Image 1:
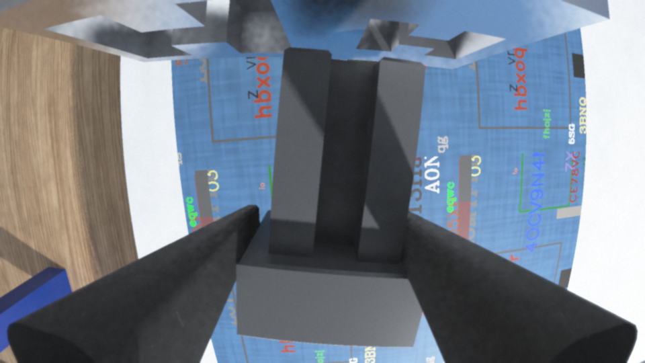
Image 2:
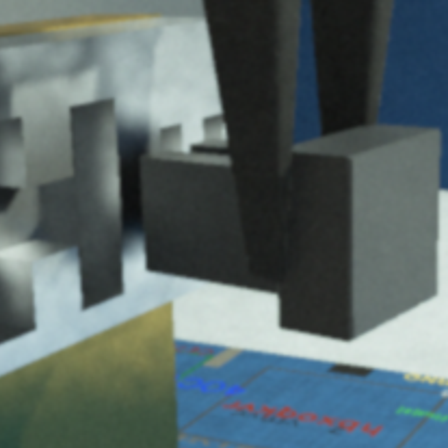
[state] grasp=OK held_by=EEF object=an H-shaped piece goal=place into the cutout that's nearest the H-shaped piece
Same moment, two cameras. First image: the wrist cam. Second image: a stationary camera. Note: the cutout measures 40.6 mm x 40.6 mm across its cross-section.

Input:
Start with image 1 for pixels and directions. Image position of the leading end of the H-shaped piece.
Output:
(350, 63)
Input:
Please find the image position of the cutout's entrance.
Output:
(422, 42)
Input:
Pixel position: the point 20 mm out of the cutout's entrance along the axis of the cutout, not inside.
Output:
(420, 101)
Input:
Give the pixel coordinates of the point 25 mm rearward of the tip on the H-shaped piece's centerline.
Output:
(343, 136)
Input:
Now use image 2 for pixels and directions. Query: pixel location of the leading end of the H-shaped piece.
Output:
(177, 203)
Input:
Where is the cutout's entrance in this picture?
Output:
(194, 174)
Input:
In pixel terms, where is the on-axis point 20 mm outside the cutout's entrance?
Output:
(239, 178)
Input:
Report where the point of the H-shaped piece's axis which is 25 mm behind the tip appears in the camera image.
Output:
(234, 210)
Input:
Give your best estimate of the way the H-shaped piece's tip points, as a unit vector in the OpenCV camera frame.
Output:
[-0.78, -0.12, 0.62]
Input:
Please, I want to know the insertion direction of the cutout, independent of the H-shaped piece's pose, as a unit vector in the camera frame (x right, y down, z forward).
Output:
[-0.81, -0.11, 0.58]
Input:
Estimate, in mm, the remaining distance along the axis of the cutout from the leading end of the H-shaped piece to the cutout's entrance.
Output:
8 mm
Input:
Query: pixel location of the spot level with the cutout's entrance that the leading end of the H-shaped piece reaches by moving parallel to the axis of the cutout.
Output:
(157, 200)
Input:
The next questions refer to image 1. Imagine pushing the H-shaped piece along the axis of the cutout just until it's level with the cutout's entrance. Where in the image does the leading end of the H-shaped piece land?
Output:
(351, 39)
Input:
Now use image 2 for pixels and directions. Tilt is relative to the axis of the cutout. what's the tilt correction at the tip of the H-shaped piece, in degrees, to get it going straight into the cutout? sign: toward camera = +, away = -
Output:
+3°
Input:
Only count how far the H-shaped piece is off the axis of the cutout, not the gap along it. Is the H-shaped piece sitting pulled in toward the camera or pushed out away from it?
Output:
Pulled in toward the camera, 21 mm.
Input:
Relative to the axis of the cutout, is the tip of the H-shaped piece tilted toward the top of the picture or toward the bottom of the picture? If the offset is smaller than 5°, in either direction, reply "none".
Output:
none
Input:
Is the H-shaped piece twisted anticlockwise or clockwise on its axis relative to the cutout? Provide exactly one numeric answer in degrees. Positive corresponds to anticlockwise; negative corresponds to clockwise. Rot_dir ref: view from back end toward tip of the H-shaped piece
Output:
0
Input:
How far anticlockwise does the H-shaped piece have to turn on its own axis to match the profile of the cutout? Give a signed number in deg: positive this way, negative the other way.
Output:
0
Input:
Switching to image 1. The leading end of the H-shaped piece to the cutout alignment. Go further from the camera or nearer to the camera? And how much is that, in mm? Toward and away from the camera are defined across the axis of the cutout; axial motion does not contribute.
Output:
1 mm nearer
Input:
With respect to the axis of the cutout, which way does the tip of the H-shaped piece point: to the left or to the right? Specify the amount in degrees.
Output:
3° right
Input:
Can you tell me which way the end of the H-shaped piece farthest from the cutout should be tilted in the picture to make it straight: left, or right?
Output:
Right
